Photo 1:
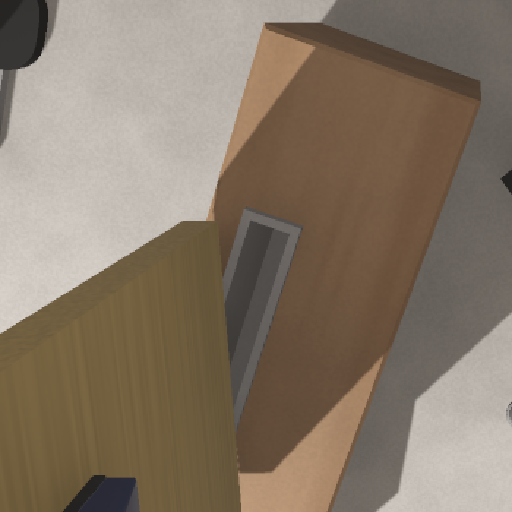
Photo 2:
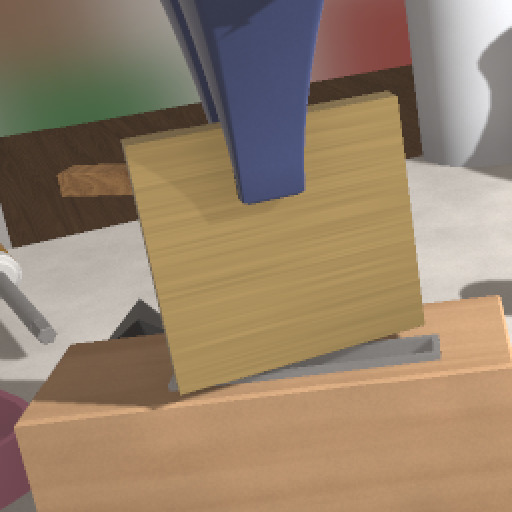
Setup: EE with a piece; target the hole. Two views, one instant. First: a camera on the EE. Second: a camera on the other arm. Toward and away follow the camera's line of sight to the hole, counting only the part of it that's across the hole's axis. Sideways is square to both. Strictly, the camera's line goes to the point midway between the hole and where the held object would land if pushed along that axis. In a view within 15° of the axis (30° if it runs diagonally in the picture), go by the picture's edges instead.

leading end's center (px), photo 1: [213, 371]
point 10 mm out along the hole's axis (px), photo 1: [205, 396]
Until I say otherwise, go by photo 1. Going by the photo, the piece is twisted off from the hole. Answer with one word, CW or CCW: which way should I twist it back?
CW
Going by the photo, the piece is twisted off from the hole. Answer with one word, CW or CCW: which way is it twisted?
CCW
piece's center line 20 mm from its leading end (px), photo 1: [164, 431]
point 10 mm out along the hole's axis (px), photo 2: [301, 322]
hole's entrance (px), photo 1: [225, 368]
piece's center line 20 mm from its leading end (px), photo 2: [293, 280]
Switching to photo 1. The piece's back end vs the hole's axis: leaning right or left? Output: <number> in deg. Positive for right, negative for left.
-1
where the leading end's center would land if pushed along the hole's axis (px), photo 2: [306, 361]
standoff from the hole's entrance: 2.3 mm
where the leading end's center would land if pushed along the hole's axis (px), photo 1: [218, 365]
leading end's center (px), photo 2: [305, 353]
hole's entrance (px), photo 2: [307, 358]
